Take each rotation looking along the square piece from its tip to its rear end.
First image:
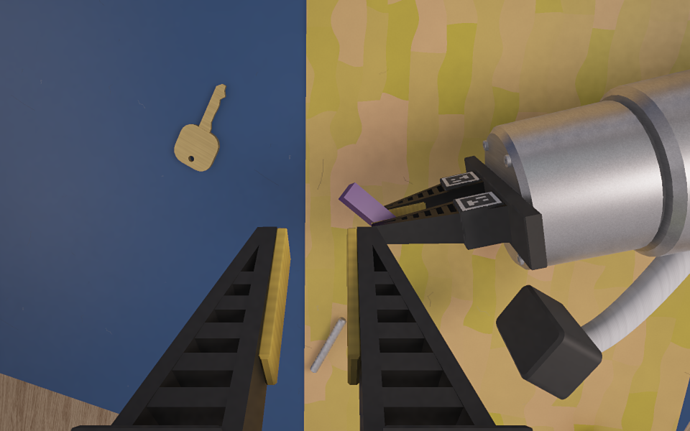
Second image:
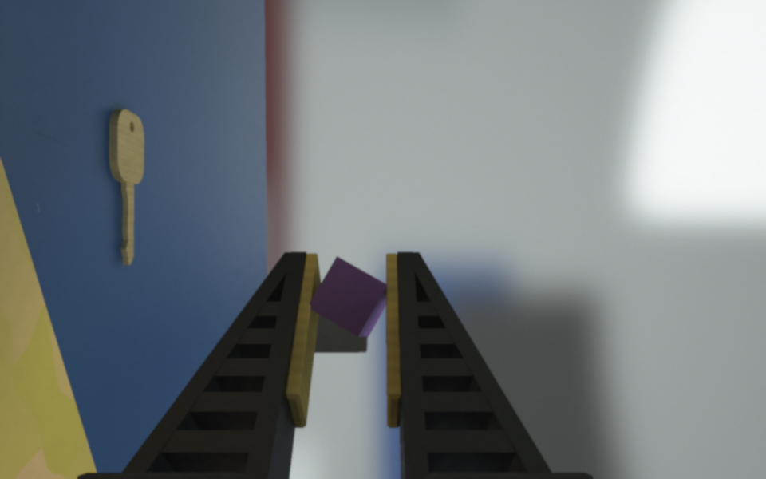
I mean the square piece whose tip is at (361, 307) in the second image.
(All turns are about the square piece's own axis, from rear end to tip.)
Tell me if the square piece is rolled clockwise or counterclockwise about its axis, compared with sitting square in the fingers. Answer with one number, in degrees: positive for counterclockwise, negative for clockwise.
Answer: 30
